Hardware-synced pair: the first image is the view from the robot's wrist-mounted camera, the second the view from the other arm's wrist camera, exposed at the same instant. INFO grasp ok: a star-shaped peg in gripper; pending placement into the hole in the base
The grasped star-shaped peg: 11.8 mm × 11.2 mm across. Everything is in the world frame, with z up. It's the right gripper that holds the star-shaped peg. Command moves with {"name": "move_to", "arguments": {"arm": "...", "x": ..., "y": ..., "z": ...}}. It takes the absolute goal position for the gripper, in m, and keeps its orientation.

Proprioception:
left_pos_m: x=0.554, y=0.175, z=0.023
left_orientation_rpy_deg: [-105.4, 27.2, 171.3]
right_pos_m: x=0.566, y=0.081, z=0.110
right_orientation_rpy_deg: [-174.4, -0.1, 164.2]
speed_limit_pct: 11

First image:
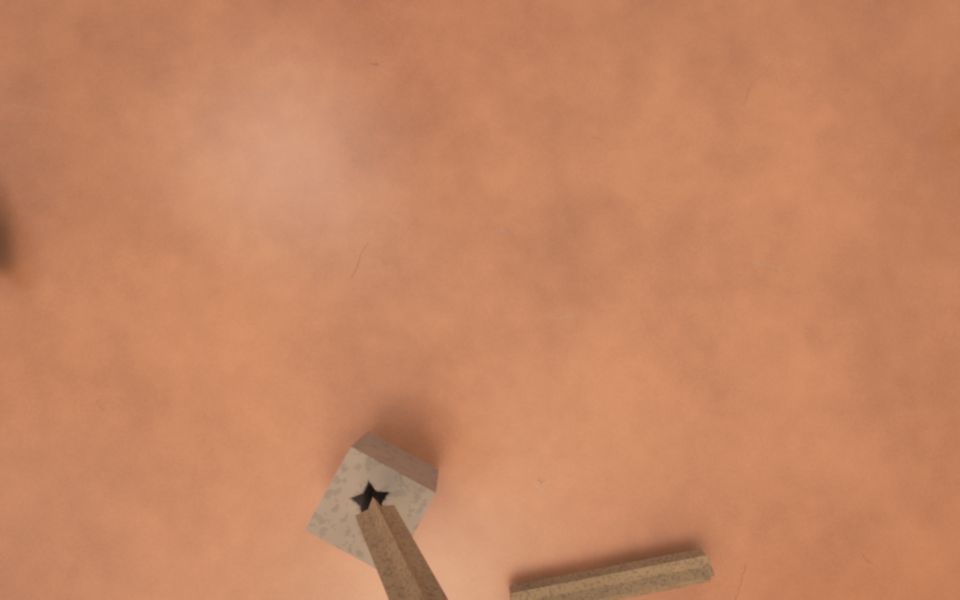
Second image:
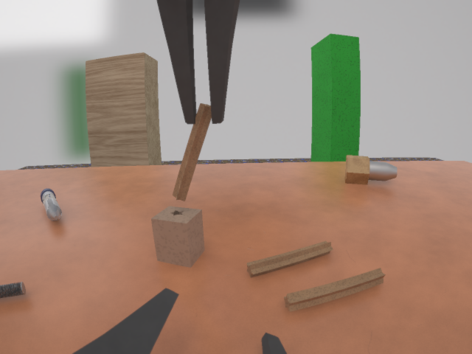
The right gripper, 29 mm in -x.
{"name": "move_to", "arguments": {"arm": "right", "x": 0.537, "y": 0.081, "z": 0.110}}
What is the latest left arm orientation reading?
[-105.4, 27.2, 171.3]
